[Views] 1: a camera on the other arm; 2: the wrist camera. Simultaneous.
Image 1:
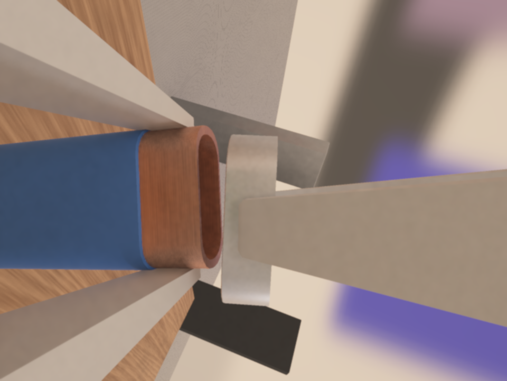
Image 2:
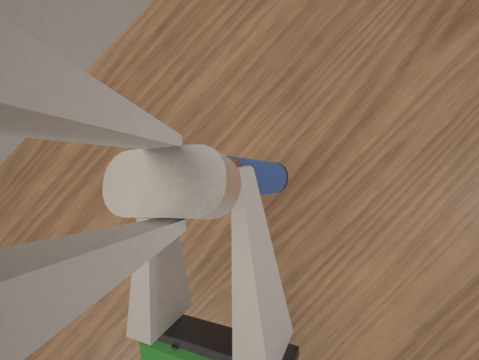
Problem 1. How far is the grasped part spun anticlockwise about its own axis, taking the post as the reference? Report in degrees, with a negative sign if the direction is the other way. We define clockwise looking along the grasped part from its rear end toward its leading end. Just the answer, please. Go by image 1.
3

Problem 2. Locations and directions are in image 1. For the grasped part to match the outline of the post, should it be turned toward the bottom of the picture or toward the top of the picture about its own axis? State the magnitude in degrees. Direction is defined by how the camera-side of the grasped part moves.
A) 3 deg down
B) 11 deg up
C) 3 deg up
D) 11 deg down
C

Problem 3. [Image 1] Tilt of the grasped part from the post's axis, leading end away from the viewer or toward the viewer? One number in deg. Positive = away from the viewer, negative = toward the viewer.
-10

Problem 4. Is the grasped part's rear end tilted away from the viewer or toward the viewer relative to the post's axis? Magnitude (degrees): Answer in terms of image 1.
away, 10 deg

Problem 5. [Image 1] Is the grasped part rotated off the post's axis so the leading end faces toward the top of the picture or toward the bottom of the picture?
up

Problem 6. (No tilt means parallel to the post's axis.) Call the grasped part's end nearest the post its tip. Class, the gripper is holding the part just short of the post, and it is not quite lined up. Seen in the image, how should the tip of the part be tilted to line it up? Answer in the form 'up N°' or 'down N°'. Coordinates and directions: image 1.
down 5°

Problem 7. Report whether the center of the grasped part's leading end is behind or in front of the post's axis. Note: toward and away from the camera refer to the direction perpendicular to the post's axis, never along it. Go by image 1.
in front

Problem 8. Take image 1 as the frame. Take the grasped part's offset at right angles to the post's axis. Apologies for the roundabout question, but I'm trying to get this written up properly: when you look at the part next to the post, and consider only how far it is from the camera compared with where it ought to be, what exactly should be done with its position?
Move it farther from the camera
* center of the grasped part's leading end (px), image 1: (229, 217)
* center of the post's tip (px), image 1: (210, 196)
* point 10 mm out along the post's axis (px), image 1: (236, 195)
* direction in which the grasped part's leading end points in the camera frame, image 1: [-1.00, -0.05, 0.05]
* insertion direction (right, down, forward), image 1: [-0.97, 0.05, 0.22]
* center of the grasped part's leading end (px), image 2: (179, 186)
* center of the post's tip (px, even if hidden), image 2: (177, 178)
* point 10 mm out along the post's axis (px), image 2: (163, 178)
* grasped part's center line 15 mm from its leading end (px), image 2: (159, 181)
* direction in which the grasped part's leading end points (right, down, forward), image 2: [0.33, 0.16, 0.93]
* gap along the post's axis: 8 mm
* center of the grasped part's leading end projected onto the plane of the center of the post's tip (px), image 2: (190, 186)
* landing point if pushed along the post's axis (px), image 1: (208, 218)
